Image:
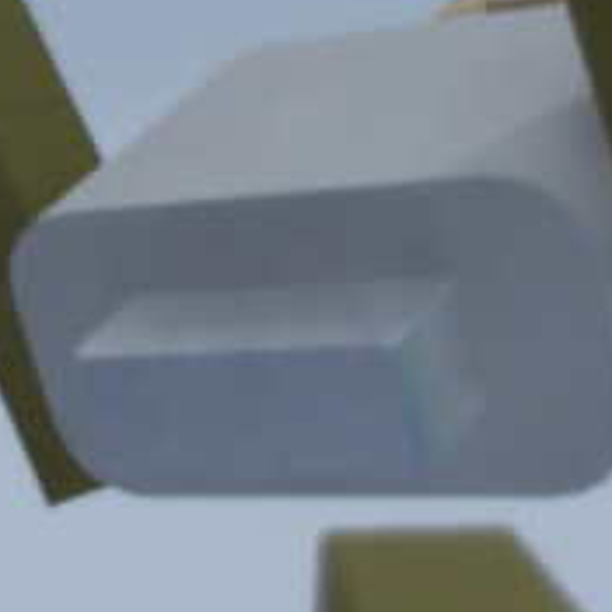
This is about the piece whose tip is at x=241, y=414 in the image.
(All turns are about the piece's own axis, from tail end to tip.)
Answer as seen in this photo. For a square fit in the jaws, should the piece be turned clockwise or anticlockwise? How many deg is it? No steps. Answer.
Anticlockwise, 16.4°

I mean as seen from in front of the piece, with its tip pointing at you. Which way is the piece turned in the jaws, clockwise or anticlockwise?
Clockwise

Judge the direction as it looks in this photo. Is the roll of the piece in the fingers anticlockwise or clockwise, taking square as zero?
Clockwise
